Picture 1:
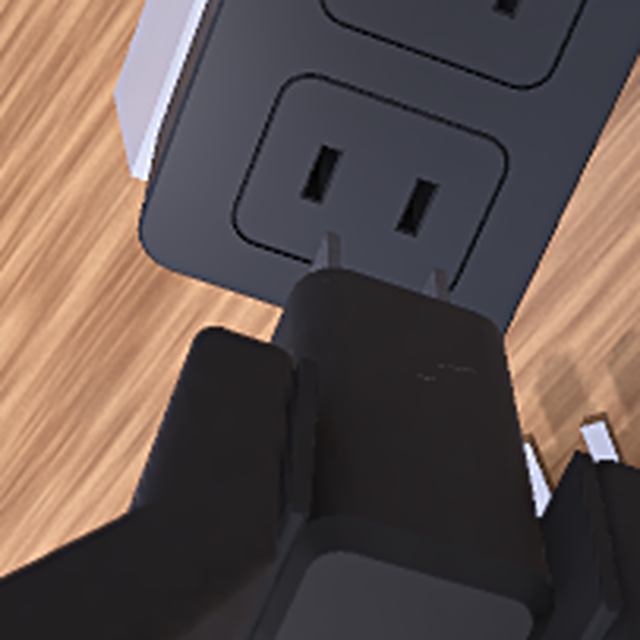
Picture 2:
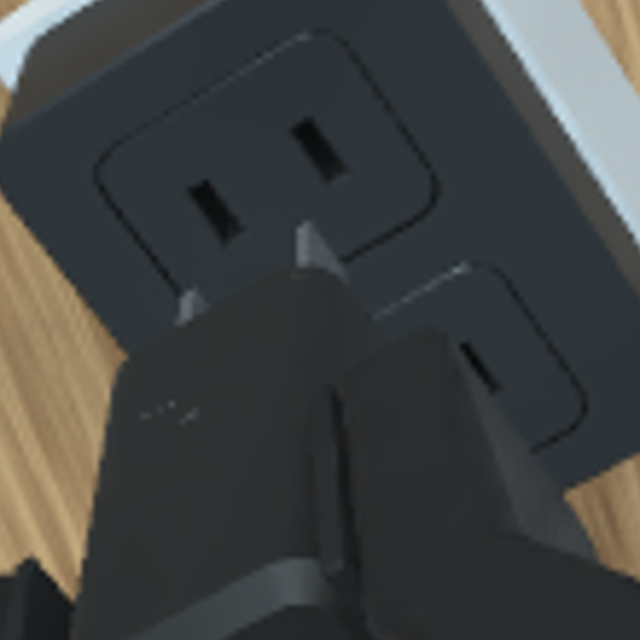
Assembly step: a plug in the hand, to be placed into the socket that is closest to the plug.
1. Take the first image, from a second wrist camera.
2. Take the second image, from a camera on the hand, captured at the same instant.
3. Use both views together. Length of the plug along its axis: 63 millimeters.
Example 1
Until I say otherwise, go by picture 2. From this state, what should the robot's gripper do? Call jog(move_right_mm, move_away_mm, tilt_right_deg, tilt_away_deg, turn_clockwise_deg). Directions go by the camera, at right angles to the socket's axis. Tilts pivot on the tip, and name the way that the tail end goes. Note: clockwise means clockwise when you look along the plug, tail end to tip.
jog(0.0, -0.1, 0, 0, 0)
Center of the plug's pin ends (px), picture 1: (376, 272)
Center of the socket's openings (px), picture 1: (370, 191)
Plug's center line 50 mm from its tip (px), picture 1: (395, 540)
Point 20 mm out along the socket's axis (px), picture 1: (375, 265)
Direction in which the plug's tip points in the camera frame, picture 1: [-0.06, -0.43, 0.90]
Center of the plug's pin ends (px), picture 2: (263, 282)
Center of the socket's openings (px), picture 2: (267, 183)
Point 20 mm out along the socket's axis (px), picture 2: (263, 271)
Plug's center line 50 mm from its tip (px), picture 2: (251, 603)
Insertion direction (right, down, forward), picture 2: [0.01, -0.43, 0.90]
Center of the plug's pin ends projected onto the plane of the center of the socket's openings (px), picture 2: (267, 184)
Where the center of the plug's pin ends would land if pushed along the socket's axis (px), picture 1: (370, 190)
